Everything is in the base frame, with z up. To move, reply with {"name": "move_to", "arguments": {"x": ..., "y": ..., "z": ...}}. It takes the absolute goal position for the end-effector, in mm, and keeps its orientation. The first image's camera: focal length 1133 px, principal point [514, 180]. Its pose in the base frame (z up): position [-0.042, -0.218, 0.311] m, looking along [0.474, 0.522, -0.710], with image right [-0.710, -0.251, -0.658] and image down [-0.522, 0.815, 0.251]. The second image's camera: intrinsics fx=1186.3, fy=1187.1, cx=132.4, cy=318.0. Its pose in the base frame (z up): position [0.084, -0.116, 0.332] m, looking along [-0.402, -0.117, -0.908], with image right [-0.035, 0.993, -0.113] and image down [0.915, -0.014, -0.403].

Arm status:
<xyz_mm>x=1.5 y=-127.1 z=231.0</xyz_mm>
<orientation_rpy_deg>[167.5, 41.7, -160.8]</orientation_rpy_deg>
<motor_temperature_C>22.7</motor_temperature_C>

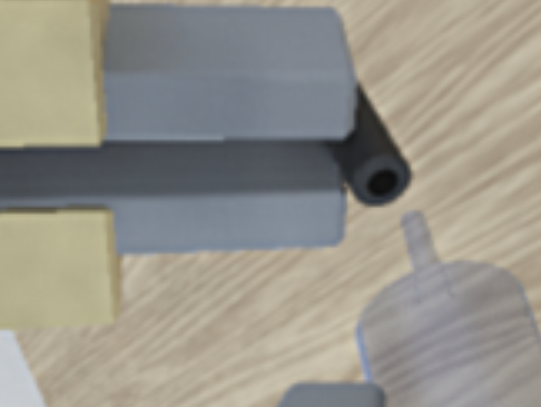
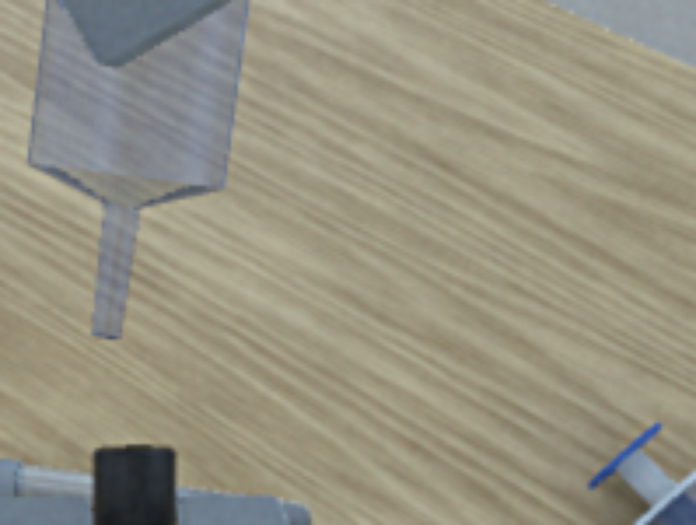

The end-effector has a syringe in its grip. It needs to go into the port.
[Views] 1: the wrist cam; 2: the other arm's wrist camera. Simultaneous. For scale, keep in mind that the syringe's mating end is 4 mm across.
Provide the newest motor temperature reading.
22.7 C
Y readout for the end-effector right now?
-127.1
